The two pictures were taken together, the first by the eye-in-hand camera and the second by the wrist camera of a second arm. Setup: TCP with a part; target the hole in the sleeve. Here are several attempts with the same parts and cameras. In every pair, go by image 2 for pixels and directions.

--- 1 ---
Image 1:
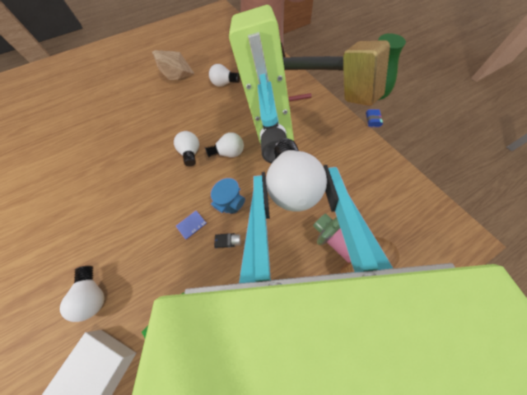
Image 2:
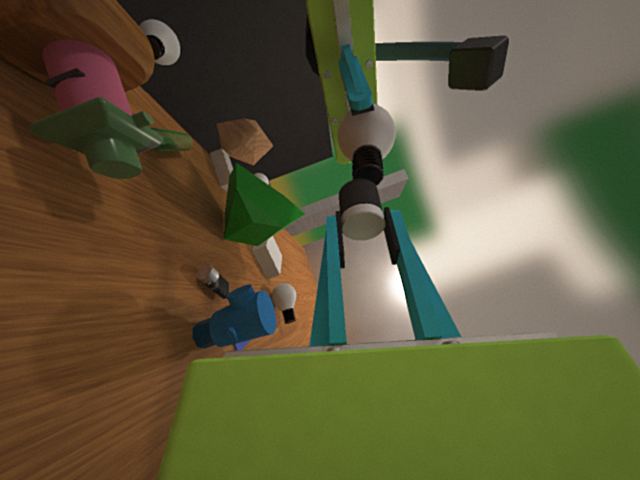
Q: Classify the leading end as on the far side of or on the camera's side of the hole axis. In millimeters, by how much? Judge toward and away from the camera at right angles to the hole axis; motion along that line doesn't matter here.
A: 6.5 mm to the camera's side
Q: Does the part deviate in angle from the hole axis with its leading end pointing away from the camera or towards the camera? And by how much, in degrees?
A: 2.4° away
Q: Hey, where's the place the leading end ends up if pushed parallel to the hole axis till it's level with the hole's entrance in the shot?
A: [368, 182]

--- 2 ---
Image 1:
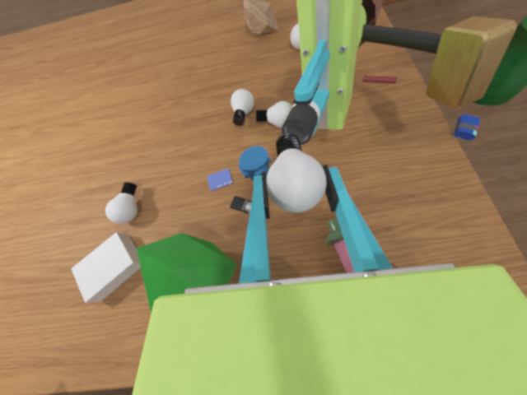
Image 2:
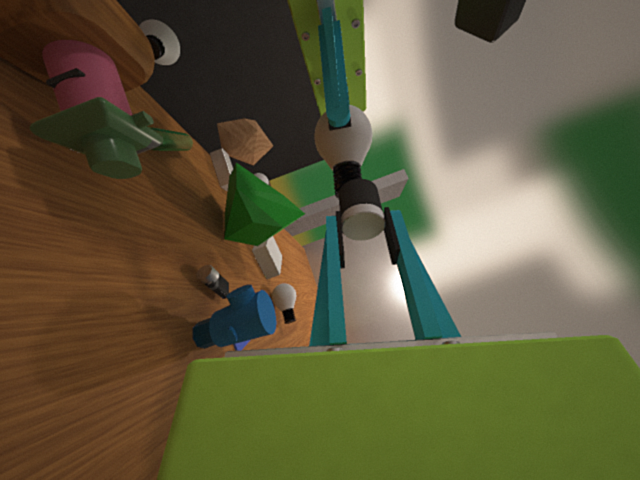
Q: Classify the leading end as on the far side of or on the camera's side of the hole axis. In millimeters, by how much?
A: 4.6 mm to the far side
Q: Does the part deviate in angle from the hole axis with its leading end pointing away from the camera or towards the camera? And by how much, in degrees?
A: 25.4° away
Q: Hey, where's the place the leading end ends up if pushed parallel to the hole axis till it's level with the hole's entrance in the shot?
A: [350, 202]

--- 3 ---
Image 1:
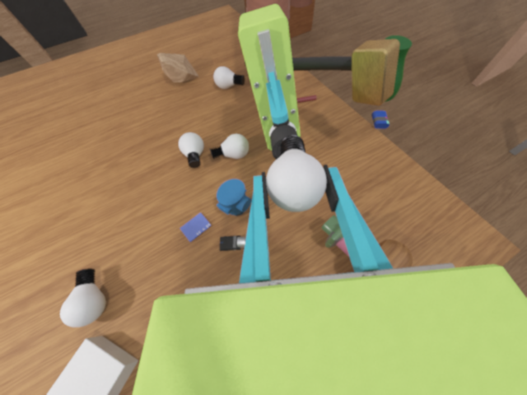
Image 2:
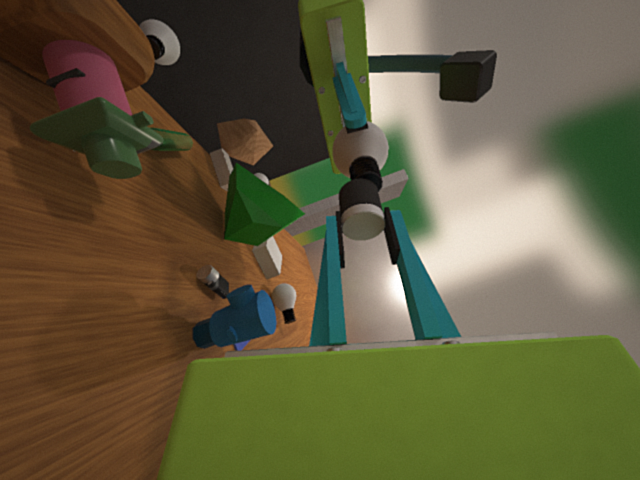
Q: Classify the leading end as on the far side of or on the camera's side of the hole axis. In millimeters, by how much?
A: 3.8 mm to the camera's side
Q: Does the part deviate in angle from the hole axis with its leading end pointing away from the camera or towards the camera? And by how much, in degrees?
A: 5.0° towards
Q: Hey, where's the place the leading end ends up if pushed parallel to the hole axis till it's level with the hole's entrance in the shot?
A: [367, 187]

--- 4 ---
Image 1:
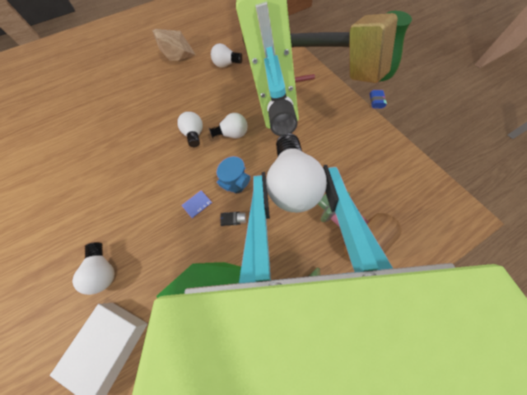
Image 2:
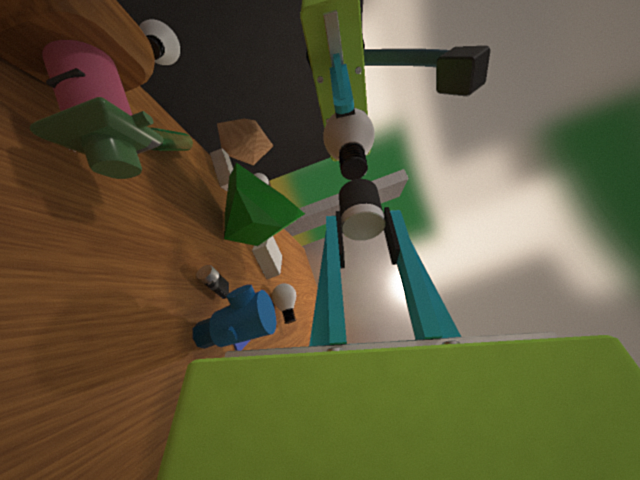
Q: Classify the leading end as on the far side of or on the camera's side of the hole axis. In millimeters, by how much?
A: 0.0 mm
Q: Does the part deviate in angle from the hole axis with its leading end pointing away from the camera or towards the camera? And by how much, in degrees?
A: 0.0°
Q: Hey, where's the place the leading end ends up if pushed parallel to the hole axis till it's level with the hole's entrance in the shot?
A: [358, 194]

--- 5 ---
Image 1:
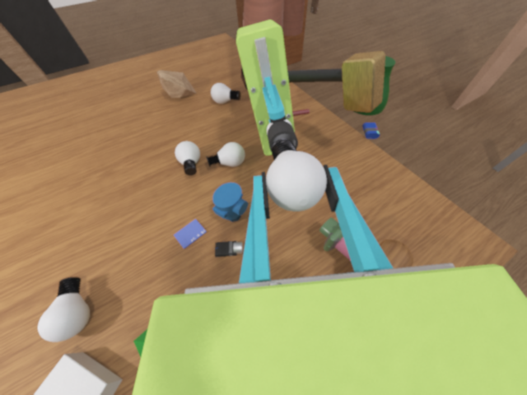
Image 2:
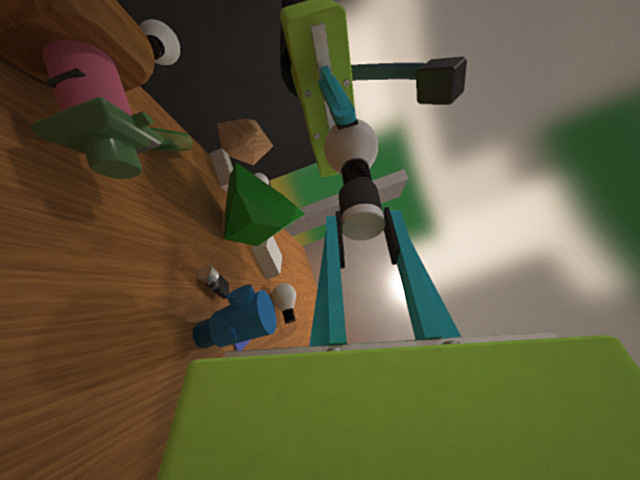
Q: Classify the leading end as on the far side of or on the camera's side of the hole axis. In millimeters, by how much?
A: 1.9 mm to the far side
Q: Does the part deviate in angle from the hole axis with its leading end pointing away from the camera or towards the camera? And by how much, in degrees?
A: 3.7° away
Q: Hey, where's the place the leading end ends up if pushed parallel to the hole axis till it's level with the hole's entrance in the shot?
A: [360, 196]

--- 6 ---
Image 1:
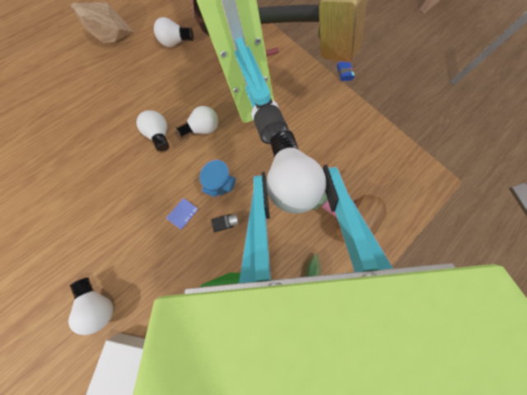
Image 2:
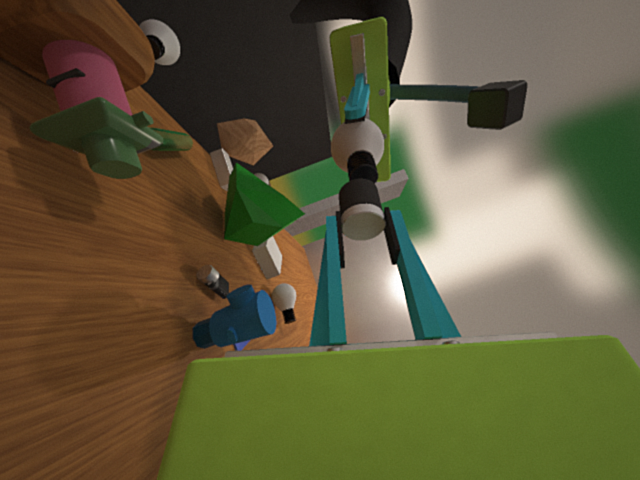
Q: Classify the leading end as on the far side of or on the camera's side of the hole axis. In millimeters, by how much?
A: 2.1 mm to the camera's side
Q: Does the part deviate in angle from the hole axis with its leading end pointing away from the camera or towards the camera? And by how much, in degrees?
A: 5.8° towards
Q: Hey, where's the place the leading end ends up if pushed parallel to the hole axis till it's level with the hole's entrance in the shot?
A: [365, 190]
